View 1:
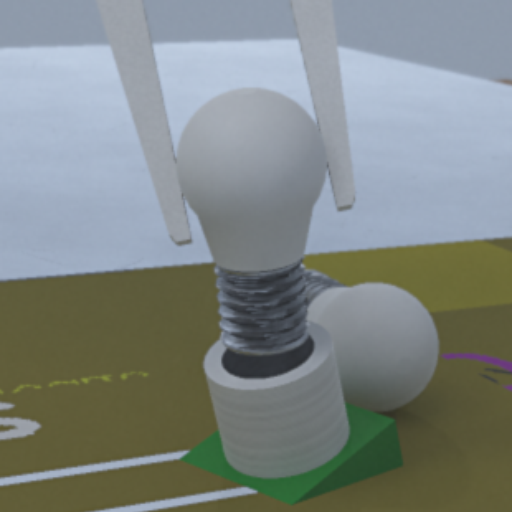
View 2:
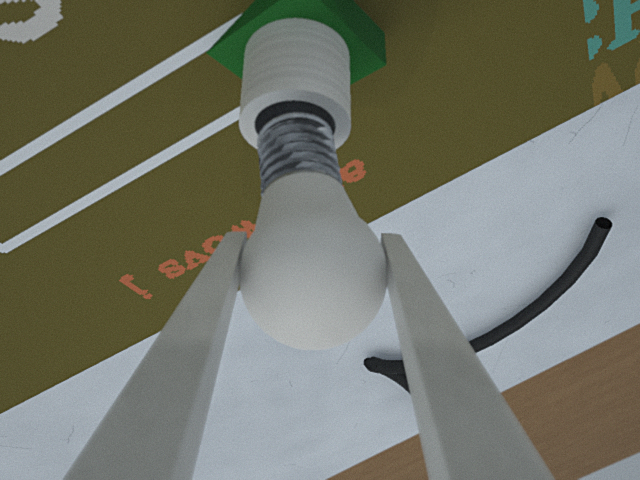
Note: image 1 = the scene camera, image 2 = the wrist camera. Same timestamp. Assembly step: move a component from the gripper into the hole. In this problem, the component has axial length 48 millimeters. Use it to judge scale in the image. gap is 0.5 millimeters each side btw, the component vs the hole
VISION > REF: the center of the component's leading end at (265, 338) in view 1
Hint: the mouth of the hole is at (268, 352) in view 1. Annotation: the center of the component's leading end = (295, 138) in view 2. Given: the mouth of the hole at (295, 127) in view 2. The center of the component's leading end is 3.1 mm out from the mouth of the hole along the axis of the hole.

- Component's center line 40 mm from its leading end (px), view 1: (249, 135)
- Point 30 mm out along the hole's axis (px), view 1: (237, 213)
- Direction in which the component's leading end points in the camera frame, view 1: [0.05, 0.95, 0.32]
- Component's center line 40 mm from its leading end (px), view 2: (316, 299)
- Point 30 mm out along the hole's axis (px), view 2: (291, 249)
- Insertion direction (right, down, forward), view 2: [0.01, -0.89, 0.46]
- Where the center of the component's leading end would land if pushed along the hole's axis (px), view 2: (295, 127)
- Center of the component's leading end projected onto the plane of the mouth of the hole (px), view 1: (268, 352)
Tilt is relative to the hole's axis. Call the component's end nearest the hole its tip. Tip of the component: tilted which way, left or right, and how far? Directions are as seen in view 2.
7° to the left
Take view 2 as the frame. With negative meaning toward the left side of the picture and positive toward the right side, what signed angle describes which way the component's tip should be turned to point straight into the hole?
+7°
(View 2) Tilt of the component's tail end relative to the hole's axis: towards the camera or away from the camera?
Towards
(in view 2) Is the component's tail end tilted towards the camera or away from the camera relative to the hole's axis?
Towards
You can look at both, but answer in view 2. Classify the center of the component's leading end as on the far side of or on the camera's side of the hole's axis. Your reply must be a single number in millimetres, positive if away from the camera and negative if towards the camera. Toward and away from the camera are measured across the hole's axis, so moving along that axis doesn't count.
0.0
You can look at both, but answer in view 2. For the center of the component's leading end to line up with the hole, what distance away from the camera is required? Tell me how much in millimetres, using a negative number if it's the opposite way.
0.0
